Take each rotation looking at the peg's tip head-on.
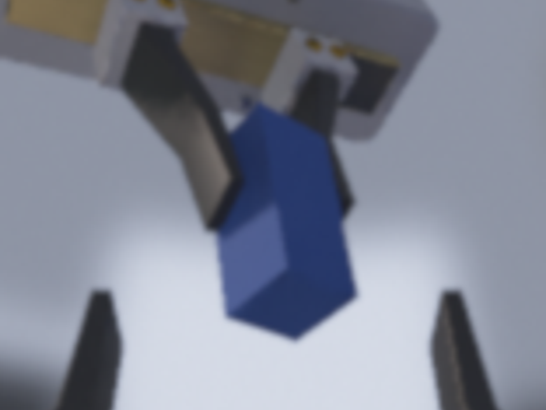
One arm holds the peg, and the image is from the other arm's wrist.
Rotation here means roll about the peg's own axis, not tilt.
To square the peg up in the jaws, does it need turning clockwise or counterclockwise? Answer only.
Counterclockwise
